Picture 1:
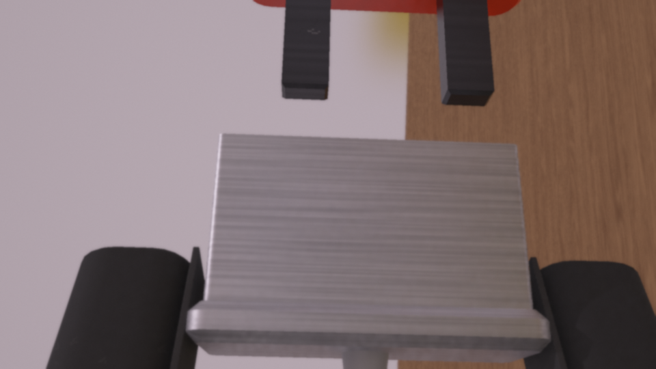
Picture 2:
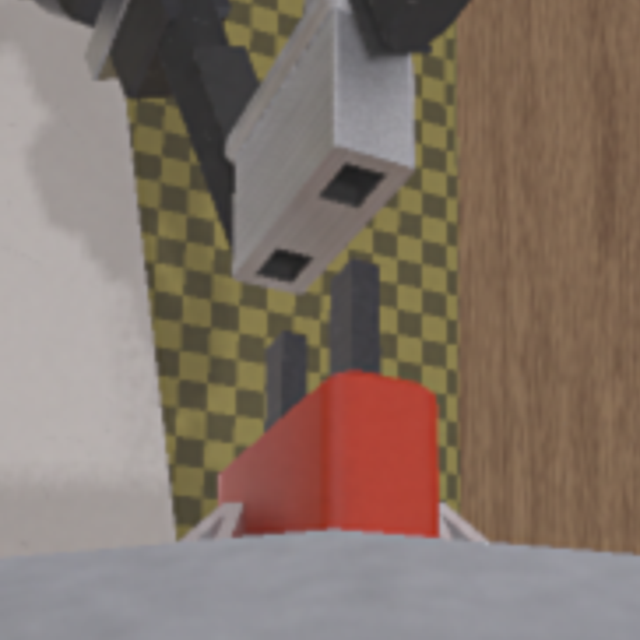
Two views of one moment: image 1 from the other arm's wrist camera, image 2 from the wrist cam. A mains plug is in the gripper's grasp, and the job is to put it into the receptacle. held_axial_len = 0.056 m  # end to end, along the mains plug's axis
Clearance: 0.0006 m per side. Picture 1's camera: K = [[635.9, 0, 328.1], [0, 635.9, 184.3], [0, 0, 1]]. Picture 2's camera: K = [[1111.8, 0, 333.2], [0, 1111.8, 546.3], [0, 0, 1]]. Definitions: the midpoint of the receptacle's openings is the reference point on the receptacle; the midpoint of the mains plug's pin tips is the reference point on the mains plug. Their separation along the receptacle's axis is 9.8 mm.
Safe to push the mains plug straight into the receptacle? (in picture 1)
Not yet. Shift the mains plug 3 mm left and 2 mm towards the camera. Then guide it straight in.

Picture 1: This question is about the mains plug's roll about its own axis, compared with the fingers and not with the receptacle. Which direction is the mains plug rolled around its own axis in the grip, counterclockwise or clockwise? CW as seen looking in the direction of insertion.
clockwise
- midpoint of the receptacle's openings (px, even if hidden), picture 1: (364, 157)
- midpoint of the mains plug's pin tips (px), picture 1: (386, 97)
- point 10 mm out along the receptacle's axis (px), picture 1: (364, 88)
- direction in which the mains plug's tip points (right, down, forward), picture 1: [-0.02, 0.93, -0.36]
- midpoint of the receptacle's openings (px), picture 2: (316, 228)
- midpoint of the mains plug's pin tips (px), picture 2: (318, 306)
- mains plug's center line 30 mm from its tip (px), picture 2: (317, 516)
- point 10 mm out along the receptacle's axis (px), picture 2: (315, 295)
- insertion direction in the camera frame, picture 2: [0.00, -0.96, 0.27]
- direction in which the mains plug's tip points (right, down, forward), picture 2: [0.00, -0.96, 0.27]
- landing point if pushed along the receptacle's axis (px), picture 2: (318, 242)
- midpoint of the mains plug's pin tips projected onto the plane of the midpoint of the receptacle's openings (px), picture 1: (387, 164)

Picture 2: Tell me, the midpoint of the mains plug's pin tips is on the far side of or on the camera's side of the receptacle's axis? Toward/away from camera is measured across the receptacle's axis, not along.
far side

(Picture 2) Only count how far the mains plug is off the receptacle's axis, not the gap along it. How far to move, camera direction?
4 mm toward the camera.

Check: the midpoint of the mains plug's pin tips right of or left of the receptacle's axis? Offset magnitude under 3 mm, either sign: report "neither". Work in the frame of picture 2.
neither
